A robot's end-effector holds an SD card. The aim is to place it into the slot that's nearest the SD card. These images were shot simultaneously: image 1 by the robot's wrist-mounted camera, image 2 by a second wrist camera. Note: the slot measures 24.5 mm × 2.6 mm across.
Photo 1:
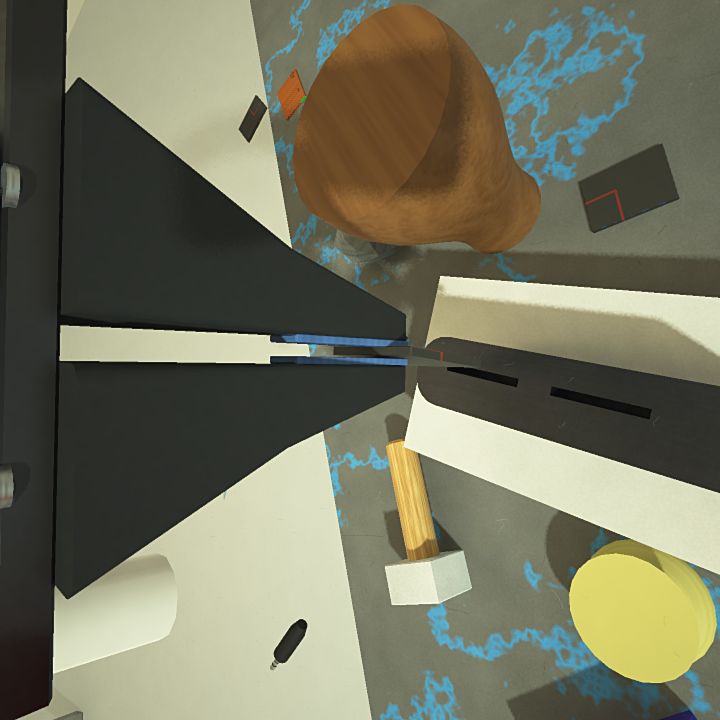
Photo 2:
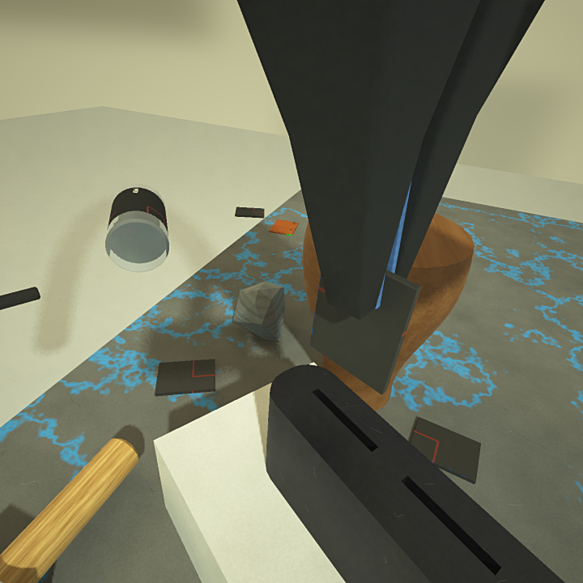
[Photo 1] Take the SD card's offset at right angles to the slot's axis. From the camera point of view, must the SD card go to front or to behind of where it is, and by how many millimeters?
To front, 3.4 mm
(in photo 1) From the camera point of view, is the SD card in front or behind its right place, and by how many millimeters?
Behind, 3.4 mm
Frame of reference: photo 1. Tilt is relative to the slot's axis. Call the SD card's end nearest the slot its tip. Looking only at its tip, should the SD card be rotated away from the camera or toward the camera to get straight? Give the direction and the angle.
Toward the camera, 2°
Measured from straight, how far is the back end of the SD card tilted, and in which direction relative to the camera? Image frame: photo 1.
2°, toward the camera
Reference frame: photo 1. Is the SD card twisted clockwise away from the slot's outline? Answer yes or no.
No
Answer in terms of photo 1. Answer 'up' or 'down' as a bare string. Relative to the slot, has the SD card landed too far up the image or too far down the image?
up
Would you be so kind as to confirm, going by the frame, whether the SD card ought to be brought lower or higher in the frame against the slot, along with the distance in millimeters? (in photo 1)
Lower, 1.4 mm
